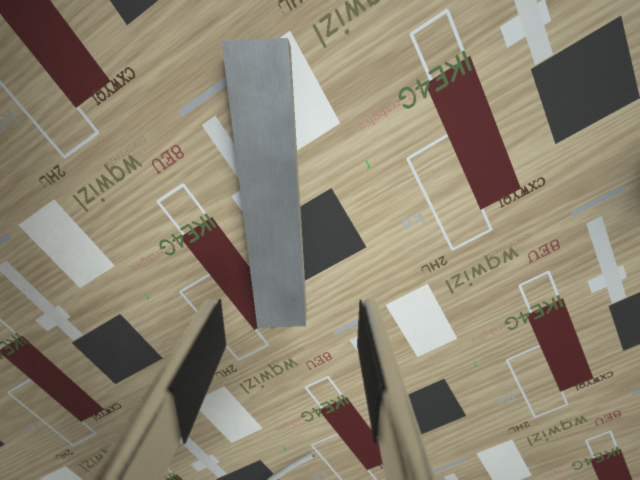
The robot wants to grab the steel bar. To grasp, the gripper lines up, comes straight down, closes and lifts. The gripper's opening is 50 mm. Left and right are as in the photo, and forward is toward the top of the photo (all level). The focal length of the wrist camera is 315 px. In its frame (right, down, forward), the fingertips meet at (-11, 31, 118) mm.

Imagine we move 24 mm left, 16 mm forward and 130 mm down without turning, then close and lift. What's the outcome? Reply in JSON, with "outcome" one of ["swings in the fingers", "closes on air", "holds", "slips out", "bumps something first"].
{"outcome": "holds"}

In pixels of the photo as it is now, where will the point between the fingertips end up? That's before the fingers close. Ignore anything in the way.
(272, 201)

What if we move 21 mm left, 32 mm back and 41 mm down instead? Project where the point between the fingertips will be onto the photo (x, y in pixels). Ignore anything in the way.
(259, 327)

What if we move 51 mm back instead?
(294, 423)

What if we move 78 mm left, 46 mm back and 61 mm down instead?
(172, 329)
